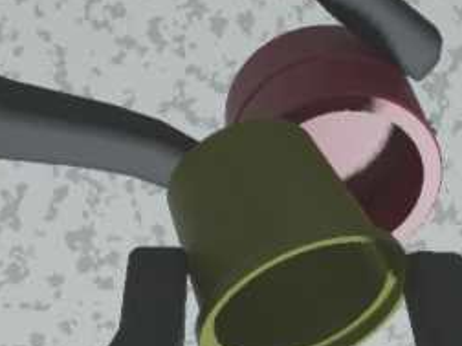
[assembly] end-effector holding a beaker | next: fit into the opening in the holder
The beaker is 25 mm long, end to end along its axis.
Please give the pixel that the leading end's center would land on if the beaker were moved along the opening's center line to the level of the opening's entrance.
[238, 160]
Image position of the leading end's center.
[242, 176]
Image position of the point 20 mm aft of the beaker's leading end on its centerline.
[294, 285]
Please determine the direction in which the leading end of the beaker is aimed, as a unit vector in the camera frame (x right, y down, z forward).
[-0.34, -0.75, 0.56]
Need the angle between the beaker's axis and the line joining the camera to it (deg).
52.0°
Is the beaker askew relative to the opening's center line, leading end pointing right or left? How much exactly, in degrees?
Left, 10.3°
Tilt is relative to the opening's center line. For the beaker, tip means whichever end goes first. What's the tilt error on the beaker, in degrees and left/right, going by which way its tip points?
10.3° left
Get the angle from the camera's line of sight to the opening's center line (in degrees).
34.0°
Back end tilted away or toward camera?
away
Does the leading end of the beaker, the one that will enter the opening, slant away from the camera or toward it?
toward
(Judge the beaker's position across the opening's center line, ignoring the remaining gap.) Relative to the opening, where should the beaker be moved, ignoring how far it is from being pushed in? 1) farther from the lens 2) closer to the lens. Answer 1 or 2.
1
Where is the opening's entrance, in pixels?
[341, 185]
